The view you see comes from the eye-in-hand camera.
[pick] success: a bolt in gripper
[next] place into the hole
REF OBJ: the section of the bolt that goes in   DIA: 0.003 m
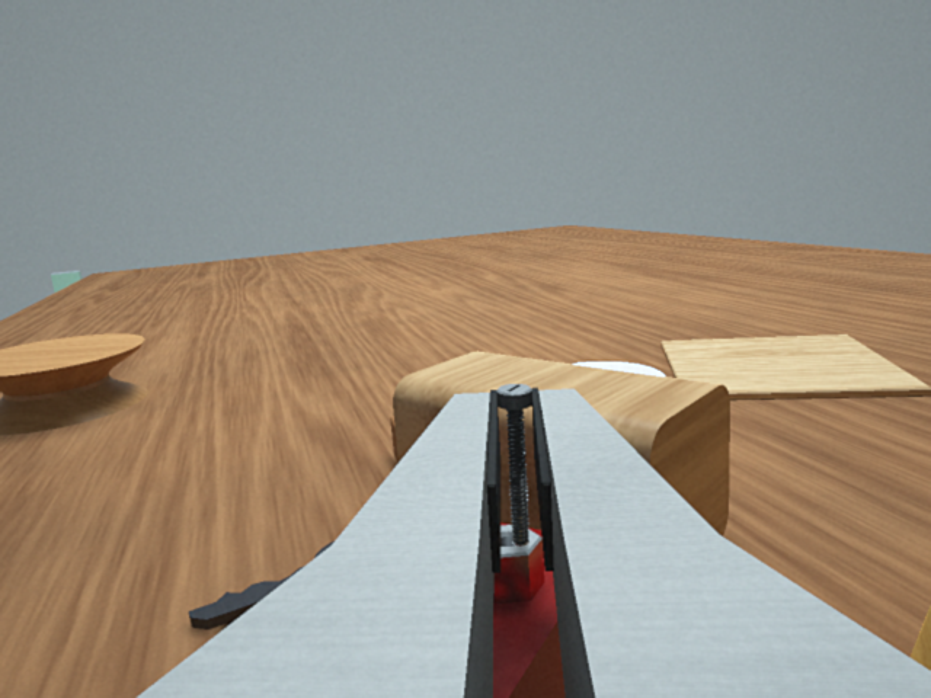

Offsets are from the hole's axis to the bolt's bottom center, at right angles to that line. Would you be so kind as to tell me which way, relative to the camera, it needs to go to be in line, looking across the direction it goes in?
Away from the camera
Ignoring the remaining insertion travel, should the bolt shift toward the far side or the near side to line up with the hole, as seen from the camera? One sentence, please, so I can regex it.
It should shift toward the far side.
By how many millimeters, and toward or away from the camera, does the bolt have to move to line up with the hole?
4 mm away from the camera.
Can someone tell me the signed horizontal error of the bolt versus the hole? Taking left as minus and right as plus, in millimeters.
+2 mm
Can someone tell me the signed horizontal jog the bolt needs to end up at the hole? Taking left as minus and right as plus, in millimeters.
-2 mm
